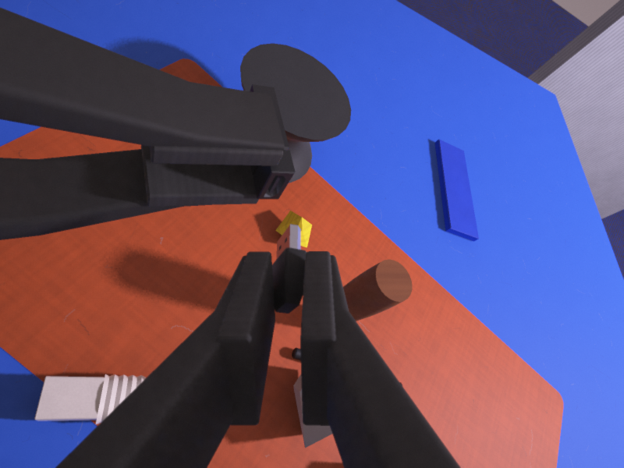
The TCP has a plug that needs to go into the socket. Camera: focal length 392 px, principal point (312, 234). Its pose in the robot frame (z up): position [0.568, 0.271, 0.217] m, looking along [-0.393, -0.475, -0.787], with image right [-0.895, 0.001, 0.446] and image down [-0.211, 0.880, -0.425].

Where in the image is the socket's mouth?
(275, 186)
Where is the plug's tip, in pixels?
(289, 233)
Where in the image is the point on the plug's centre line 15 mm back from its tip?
(288, 274)
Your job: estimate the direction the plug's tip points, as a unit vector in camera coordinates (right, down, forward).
[0.00, -0.89, 0.46]
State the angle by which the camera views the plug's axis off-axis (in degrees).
62.4
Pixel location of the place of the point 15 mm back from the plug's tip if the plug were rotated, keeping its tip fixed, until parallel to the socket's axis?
(298, 274)
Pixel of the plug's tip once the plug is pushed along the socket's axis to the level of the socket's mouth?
(277, 182)
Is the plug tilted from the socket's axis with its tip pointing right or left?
right
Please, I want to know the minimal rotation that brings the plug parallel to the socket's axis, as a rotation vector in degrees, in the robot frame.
[2, 0, 14]
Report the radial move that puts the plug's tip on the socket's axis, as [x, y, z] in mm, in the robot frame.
[-0.3, 0.0, -3.0]
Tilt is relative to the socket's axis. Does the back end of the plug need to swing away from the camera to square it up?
Yes
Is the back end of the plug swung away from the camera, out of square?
No
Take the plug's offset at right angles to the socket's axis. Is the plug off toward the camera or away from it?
toward
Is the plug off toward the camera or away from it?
toward
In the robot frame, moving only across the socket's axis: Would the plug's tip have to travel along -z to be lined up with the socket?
yes
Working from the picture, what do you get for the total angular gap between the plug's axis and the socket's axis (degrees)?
13.9
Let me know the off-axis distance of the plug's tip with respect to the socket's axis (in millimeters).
3.1
